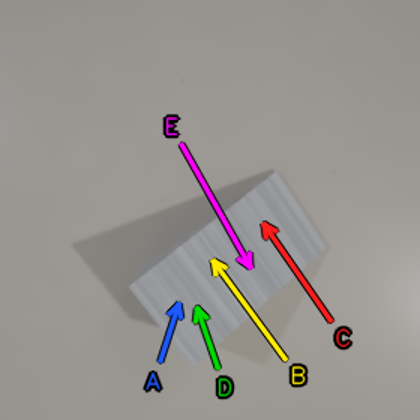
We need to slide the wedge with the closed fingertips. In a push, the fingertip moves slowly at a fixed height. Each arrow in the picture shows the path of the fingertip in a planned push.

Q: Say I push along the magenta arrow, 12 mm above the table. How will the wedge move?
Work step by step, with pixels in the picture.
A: The push goes from (181, 144) to (250, 266).
In the picture, it goes mostly down.
The center of mass is at (214, 276).
The push's line passes right of the center of mass.
Pushing down, right of the center of mass, turns it clockwise.
Answer: It slides, and turns clockwise by about 35° (seen from above).
